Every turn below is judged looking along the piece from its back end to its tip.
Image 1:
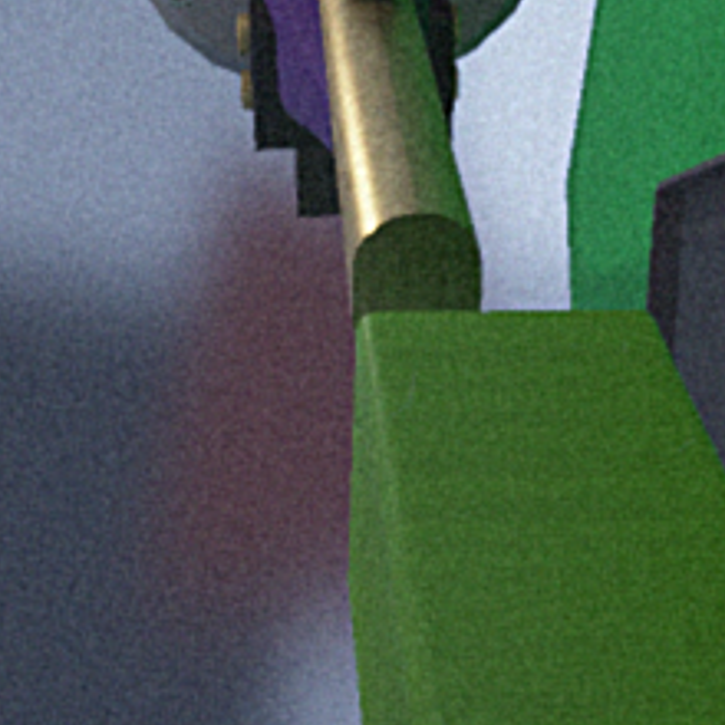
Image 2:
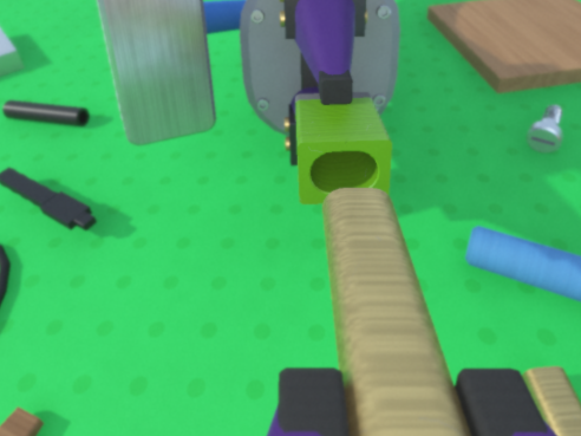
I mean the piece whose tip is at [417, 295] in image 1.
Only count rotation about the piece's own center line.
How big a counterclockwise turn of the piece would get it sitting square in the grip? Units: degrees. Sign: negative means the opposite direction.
0

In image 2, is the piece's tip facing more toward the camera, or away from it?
Away
